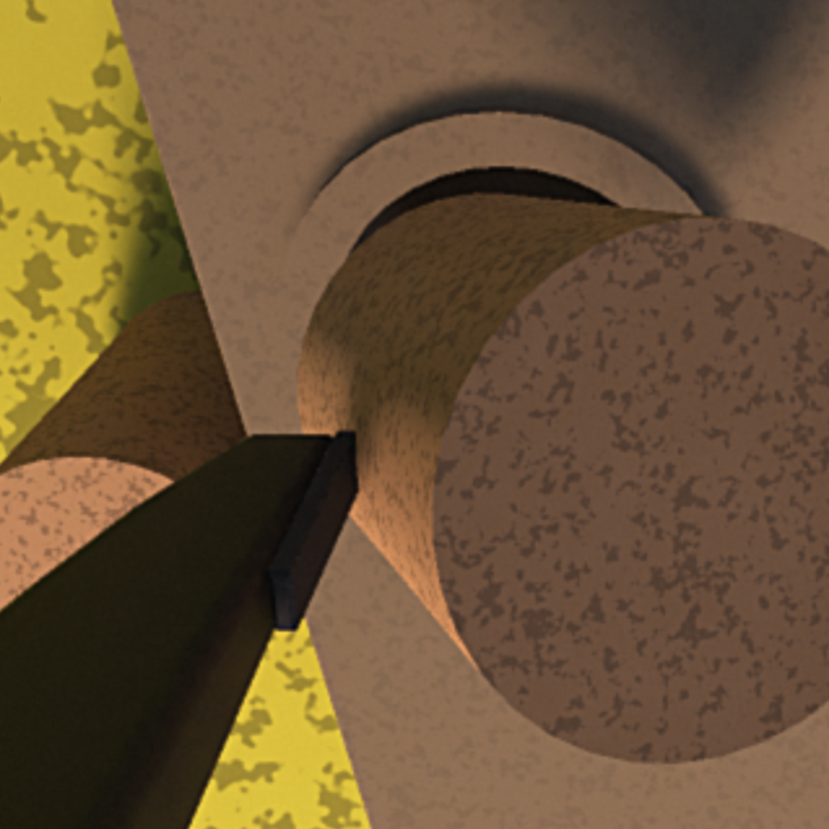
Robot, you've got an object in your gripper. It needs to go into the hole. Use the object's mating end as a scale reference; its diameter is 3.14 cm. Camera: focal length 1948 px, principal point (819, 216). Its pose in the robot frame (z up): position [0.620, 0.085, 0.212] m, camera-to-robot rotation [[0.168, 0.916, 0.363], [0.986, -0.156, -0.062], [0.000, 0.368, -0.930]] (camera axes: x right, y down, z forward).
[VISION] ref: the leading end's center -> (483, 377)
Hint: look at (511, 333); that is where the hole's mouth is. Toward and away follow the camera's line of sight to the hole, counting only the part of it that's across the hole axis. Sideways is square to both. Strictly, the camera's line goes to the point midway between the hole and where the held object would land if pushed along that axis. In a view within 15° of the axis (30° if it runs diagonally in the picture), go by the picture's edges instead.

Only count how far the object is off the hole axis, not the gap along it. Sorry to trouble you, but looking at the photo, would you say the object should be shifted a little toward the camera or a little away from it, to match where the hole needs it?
away

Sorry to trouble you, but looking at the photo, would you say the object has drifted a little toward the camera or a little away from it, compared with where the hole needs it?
toward

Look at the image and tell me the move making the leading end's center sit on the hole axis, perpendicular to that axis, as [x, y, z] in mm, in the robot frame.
[4.2, -1.4, 0.0]

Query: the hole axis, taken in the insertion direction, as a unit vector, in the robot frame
[0.00, 0.00, -1.00]

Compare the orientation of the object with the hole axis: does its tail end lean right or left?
right

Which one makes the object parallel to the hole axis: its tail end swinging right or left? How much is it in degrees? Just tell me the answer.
19.3° left

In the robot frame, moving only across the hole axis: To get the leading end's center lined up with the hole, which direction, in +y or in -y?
-y

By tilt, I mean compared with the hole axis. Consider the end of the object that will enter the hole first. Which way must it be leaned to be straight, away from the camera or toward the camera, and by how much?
Toward the camera, 24.7°

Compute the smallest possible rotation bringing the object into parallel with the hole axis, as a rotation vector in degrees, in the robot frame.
[29, 10, 0]
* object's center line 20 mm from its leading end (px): (566, 420)
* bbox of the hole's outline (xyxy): [334, 166, 689, 489]
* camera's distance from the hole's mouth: 17.8 cm
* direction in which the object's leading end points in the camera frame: [-0.45, -0.08, 0.89]
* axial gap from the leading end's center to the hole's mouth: 1.78 cm
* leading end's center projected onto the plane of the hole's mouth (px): (515, 288)
